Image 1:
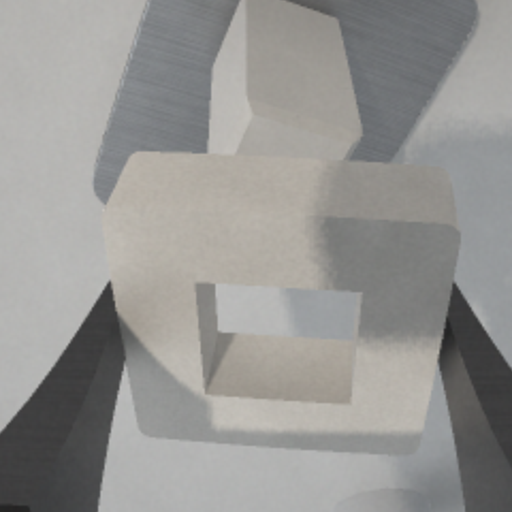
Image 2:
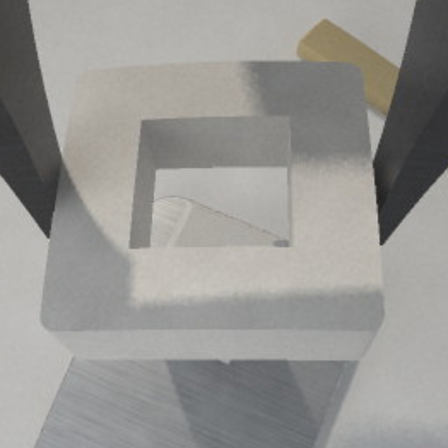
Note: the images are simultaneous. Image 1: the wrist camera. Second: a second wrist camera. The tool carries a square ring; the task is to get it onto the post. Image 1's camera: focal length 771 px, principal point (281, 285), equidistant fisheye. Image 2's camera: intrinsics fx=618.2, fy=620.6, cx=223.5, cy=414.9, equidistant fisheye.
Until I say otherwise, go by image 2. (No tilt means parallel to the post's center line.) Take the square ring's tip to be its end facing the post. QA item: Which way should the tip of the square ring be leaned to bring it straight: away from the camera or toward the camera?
The tip should be leaned 6° away from the camera.

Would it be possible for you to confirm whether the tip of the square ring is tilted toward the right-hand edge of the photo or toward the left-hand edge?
It is tilted toward the right-hand edge.

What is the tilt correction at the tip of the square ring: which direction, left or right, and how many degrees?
Left, 8°

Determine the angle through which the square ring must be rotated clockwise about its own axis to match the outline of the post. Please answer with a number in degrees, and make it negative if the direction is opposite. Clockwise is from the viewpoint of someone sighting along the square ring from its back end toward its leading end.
22

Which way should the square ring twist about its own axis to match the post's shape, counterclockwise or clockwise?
clockwise

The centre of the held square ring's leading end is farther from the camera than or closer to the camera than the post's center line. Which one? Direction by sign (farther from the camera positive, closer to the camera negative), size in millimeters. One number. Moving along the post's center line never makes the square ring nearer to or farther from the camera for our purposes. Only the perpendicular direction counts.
-2.4

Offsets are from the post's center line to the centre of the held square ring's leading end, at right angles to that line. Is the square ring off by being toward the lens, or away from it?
Toward the lens, 2.4 mm.

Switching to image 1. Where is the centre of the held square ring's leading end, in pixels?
(285, 284)

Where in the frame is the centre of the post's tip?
(283, 169)

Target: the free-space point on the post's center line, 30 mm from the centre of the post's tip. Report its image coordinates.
(290, 273)

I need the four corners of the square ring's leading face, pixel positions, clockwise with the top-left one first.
(126, 150), (452, 166), (414, 392), (156, 375)

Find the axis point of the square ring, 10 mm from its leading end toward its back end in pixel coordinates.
(280, 321)

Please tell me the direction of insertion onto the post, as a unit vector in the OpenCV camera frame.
[-0.04, -0.73, 0.68]

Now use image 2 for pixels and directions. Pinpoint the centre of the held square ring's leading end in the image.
(219, 224)

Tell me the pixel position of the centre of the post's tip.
(216, 261)

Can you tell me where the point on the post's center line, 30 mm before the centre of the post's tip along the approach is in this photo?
(224, 214)

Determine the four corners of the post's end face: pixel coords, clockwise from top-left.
(192, 206), (274, 240), (240, 319), (156, 284)

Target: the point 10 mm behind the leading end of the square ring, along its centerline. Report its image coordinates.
(215, 197)

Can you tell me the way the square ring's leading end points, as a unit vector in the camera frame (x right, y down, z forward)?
[0.06, 0.19, 0.98]

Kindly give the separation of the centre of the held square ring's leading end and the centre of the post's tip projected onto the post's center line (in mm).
30.5

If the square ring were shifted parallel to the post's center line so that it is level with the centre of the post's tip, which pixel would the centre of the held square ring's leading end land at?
(212, 270)

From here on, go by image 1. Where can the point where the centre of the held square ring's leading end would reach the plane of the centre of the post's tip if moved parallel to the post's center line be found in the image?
(279, 178)

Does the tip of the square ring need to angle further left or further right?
Further left

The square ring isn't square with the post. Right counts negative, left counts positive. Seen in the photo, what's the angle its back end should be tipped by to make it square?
-7°

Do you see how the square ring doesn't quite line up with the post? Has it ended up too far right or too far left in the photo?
It's ended up too far left.

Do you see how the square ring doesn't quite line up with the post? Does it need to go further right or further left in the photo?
It needs to go further right.
